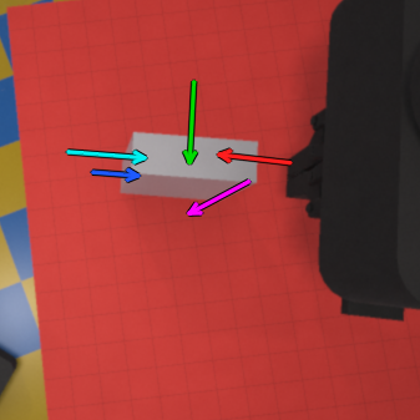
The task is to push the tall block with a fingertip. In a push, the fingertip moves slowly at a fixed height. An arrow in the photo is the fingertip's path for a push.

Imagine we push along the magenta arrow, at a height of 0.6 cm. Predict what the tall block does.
It slides, and turns clockwise by about 20° (seen from above).
